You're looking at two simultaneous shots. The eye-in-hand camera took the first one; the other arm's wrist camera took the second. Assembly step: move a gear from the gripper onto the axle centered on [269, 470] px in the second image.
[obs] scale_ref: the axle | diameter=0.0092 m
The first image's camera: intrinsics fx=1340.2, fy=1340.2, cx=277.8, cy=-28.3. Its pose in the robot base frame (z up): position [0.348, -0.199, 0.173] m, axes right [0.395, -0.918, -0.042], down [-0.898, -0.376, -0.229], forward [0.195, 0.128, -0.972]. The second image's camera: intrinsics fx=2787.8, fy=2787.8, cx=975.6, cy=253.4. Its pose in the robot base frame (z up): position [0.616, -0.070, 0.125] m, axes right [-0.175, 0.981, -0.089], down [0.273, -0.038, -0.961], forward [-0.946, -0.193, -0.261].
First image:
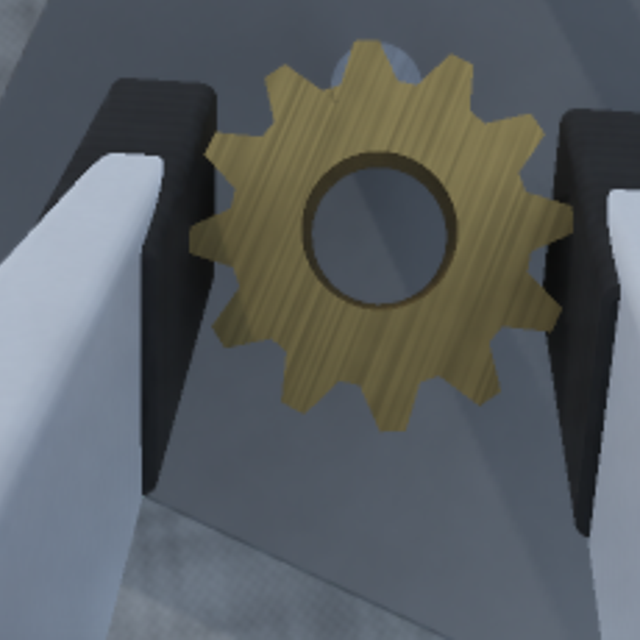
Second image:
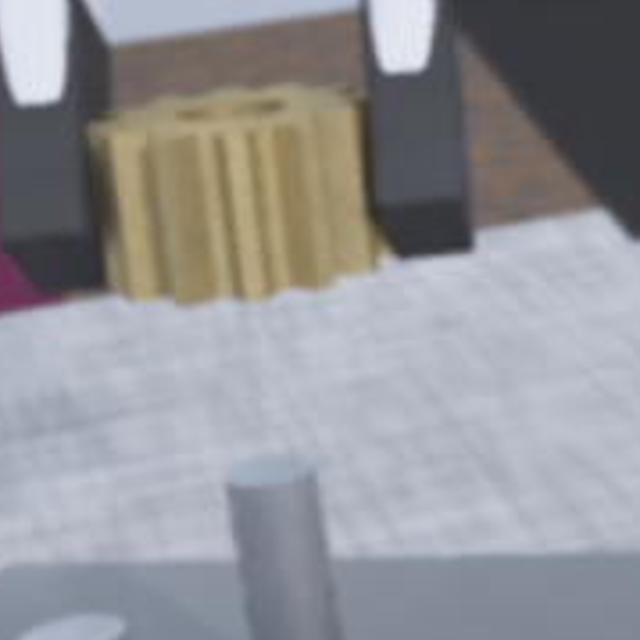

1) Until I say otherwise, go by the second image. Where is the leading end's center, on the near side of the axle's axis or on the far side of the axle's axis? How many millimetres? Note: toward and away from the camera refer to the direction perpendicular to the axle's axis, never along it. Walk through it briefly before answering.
Leading end at [251, 271], axle at [269, 470]
Gap along the axis ≈ 17.0 mm
Pushed straight on, it lands at [276, 424]
Its miss has a component of 43.8 px to the far side
Scale that way ≈ 2.85 px/mm
Offset = 43.8 / 2.85 = 15.4 mm
Final answer: 15.4 mm to the far side

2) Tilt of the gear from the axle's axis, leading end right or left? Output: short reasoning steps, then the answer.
Leading end at [251, 271]
10 mm back along its center line: [239, 178]
If it were straight, that would be at [236, 178]
The difference has a component of 3.1 px right
At about 9.94 px/mm, that's 3.1 / 9.94 = 0.3 mm
Its top leans asin(0.3 / 10) = 2° that way, so its leading end points left
Final answer: left
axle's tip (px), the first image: [376, 86]
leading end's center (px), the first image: [379, 235]
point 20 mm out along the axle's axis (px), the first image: [383, 53]
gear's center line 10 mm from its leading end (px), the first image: [379, 232]
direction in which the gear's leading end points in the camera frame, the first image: [0.07, 0.21, 0.97]
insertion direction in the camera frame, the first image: [0.04, 0.23, 0.97]
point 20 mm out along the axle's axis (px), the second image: [238, 280]
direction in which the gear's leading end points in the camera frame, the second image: [0.06, 0.97, 0.24]
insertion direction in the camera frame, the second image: [0.09, 0.96, 0.26]
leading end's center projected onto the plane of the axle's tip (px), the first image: [373, 241]

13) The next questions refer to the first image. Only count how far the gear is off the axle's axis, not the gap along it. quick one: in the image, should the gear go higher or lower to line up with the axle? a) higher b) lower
a

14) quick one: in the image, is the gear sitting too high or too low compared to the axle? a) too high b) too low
b
